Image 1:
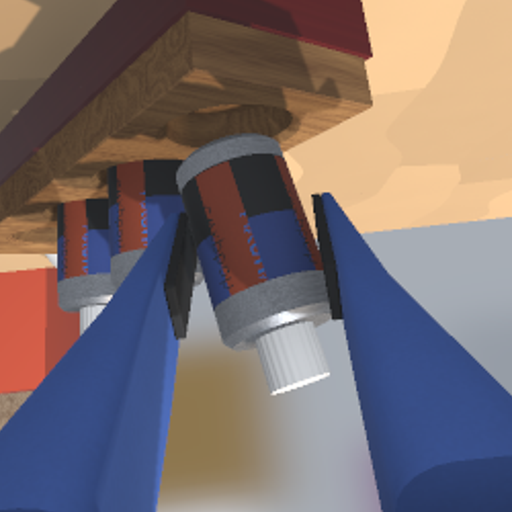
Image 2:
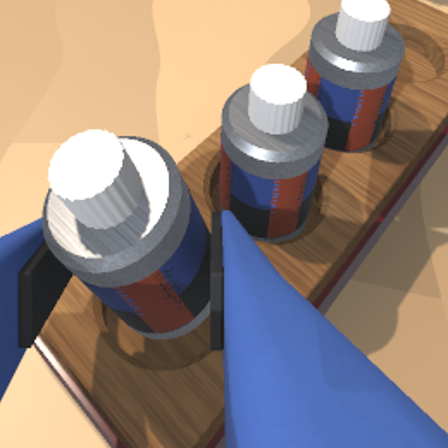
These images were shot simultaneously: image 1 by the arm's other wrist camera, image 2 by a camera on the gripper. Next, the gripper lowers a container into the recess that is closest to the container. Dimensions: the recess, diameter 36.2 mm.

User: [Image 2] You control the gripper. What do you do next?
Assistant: Tilt the container's rear end 12 deg right and 3 deg to the far side, pivoting on its leading end. Then push it straight in.
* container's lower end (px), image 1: (226, 157)
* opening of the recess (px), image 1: (228, 133)
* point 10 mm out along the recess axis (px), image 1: (232, 167)
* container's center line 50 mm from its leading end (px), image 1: (286, 340)
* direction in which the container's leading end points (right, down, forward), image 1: [-0.30, -0.85, 0.44]
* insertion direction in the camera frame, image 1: [-0.11, -0.93, 0.36]
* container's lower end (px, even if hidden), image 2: (169, 279)
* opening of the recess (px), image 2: (166, 288)
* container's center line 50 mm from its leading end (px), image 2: (104, 189)
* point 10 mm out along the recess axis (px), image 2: (164, 271)
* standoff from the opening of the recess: 7.3 mm
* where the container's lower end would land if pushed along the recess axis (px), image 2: (171, 291)
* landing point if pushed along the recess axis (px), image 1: (224, 132)
